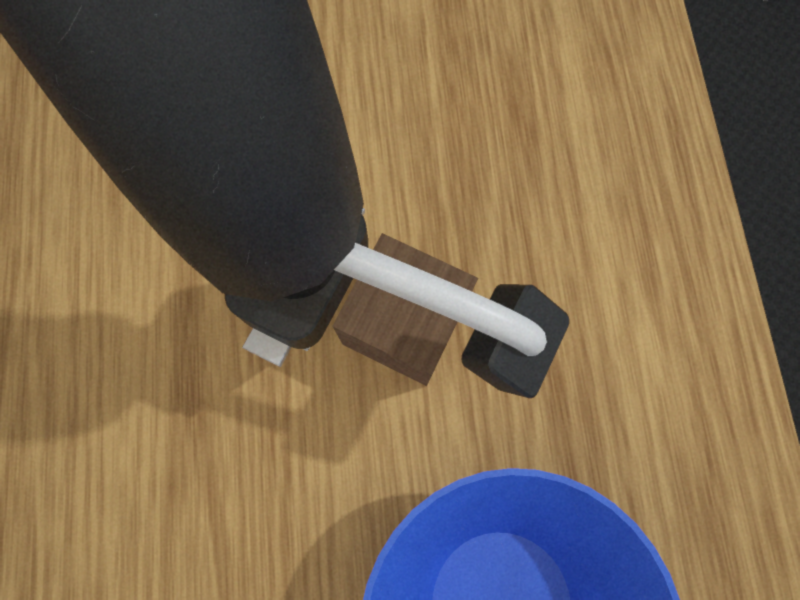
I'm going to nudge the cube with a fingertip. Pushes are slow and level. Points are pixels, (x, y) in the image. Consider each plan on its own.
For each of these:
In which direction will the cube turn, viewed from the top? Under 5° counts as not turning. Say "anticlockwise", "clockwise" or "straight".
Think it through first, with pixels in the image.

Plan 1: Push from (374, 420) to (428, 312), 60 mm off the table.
Center of mass: (405, 313)
Looking along the push, its line passes 14 mm right of the center of mass.
Pushing on the right turns it counterclockwise.
Answer: anticlockwise

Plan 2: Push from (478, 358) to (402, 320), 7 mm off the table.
Center of mass: (405, 313)
The line of the push goes through the center of mass.
That leaves almost no lever to turn it.
Answer: straight

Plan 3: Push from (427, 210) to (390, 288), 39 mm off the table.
Center of mass: (405, 313)
Looking along the push, its line passes 15 mm right of the center of mass.
Pushing on the right turns it counterclockwise.
Answer: anticlockwise
